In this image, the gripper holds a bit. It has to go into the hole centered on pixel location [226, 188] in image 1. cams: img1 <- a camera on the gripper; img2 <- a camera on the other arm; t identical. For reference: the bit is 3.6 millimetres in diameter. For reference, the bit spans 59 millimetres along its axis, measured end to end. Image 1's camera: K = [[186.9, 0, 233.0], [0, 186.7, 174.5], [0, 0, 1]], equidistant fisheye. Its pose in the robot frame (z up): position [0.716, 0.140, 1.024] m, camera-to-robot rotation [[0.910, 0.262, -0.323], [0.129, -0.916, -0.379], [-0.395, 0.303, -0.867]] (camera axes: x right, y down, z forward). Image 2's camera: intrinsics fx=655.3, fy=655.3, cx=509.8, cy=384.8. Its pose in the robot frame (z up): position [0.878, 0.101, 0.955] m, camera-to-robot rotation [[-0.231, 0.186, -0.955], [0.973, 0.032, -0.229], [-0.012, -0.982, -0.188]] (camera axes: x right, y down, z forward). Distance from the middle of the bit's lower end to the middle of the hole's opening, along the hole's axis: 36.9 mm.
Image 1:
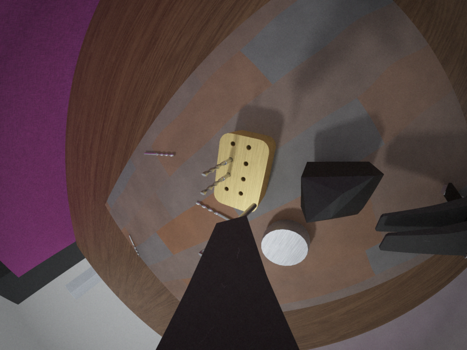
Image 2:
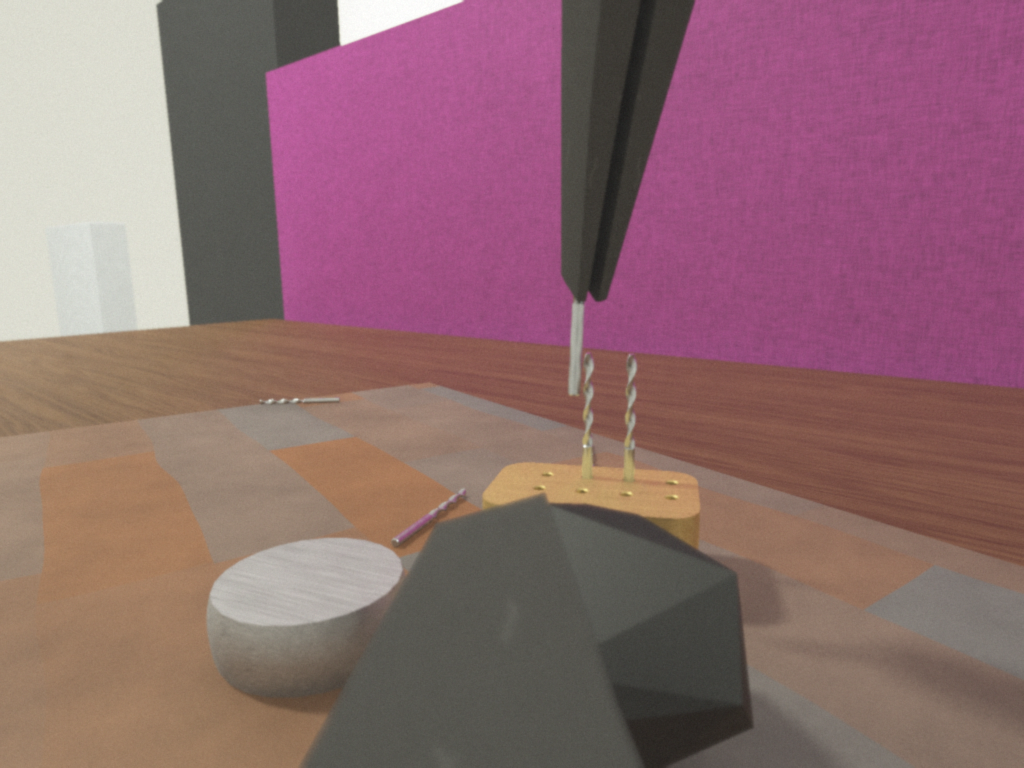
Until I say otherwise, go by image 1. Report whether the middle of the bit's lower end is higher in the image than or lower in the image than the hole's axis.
higher
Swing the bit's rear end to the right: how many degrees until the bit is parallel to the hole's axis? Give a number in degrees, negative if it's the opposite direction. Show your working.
Leading end at (254, 205)
50 mm back along its center line: (212, 245)
If it were straight, that would be at (221, 252)
The difference has a component of 9.2 px to the left
At about 2.01 px/mm, that's 9.2 / 2.01 = 4.6 mm
Its rear end leans asin(4.6 / 50) = 5° that way, so its leading end points to the right
=> 5
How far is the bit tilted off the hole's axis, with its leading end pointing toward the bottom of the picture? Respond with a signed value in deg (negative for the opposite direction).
3
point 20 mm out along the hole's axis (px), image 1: (216, 197)
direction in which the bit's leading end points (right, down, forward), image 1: [0.48, -0.25, 0.84]
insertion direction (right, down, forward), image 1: [0.40, -0.30, 0.87]
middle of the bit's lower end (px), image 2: (574, 395)
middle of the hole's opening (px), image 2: (547, 474)
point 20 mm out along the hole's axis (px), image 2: (546, 419)
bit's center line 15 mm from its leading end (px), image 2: (576, 342)
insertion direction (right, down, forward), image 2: [0.01, 0.98, 0.19]
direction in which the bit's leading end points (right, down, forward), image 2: [-0.04, 0.99, 0.10]
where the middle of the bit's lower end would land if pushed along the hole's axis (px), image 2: (573, 516)
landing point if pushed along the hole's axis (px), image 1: (267, 185)
